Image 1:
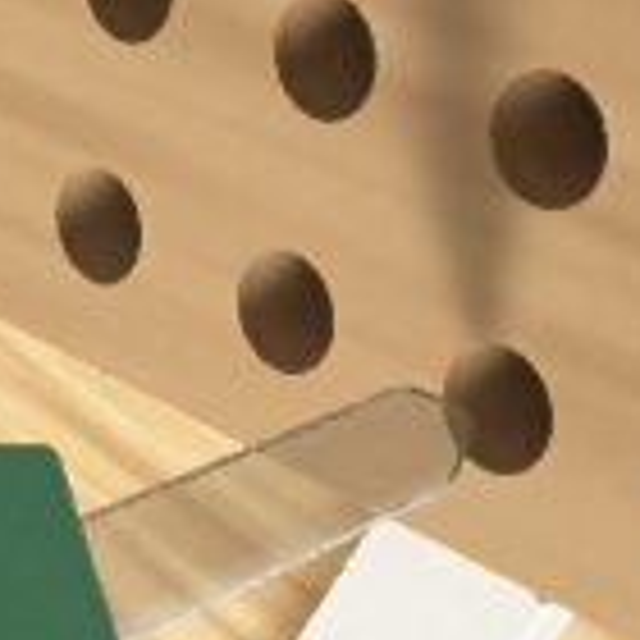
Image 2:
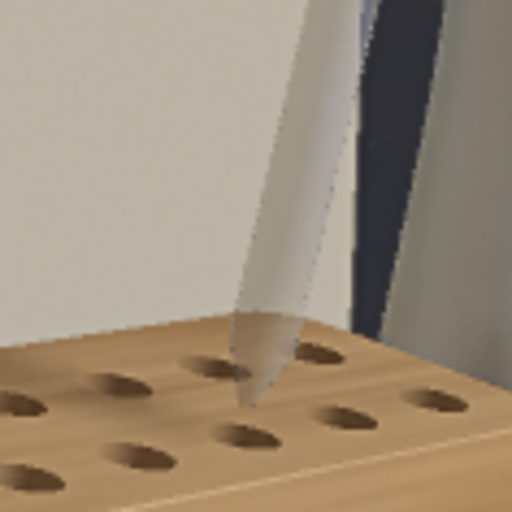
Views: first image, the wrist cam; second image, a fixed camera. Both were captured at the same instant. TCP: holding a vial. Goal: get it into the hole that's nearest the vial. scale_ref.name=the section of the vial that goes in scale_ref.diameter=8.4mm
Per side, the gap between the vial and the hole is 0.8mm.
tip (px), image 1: [460, 421]
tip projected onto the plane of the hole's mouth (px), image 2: [240, 436]
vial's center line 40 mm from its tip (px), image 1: [160, 554]
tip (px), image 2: [246, 405]
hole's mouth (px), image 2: [241, 436]
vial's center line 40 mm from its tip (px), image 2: [322, 90]
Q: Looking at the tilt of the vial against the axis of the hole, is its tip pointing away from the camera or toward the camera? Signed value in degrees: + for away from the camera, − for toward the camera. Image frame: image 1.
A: +11.7
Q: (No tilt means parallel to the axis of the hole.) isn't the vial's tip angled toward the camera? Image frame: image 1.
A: no
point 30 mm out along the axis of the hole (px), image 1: [212, 505]
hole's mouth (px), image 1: [496, 409]
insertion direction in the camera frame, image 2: [-0.17, 0.94, 0.30]
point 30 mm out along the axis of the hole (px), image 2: [286, 204]
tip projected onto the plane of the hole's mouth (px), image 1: [496, 409]
